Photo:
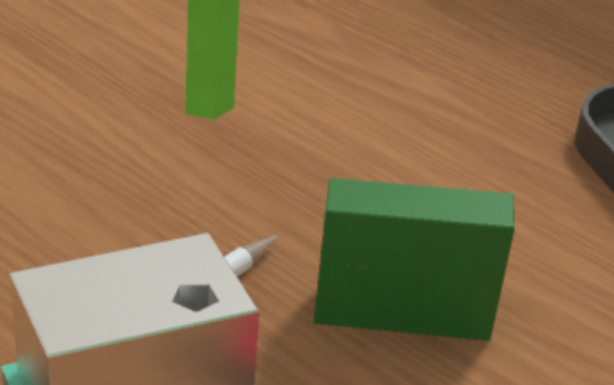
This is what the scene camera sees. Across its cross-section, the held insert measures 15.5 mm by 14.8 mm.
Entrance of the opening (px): [195, 296]
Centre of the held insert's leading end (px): [207, 107]
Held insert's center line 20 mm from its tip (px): [209, 48]
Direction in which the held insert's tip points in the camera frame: [0.01, 0.71, 0.70]
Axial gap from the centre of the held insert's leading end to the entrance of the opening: 66.3 mm
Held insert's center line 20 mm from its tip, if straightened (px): [209, 48]
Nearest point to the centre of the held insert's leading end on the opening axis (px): [201, 122]
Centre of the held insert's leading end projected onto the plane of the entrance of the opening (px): [201, 281]
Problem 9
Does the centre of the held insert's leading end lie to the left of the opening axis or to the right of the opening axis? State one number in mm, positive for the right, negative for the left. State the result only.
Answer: 1.9
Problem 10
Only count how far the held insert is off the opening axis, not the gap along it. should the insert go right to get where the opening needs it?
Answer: no
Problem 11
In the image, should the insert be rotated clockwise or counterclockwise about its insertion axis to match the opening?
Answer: clockwise
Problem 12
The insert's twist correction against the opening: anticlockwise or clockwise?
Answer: The twist correction is clockwise.
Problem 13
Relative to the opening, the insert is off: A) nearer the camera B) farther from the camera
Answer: B
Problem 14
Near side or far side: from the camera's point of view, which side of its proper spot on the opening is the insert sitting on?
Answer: Far side
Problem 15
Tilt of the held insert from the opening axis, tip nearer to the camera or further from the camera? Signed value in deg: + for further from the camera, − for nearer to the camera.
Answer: 0
